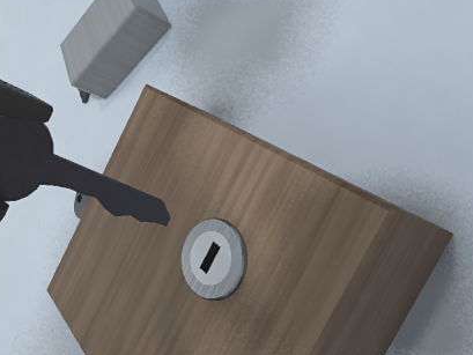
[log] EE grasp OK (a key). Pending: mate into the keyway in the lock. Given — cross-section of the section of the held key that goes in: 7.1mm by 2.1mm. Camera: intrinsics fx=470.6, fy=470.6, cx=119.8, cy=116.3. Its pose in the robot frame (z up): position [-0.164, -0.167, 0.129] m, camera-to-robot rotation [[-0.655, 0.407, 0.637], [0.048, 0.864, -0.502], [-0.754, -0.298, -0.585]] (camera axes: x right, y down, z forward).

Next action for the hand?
Tilt the key's rear end 8.8 degrees down in the image and 19.2 degrees closer to the camera, pivoting on its tip. Shift the key 6 mm down in the image and 4 mm farther from the camera. Then guide it straight in.
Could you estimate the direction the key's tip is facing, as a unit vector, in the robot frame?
[-0.24, 0.27, -0.93]
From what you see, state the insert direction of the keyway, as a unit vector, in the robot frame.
[0.00, 0.00, -1.00]
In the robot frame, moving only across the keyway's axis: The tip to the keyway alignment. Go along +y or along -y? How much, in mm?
+y, 4 mm
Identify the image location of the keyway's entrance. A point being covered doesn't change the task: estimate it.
(210,257)
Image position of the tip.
(167,220)
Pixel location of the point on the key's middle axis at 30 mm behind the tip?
(41,168)
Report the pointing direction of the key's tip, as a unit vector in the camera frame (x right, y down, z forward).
[0.88, 0.41, 0.26]
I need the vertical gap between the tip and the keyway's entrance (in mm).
21 mm
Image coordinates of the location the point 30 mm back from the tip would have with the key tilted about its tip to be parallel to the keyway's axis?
(52,192)
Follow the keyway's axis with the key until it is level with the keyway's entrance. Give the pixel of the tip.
(227,234)
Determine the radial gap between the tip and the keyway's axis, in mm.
8 mm
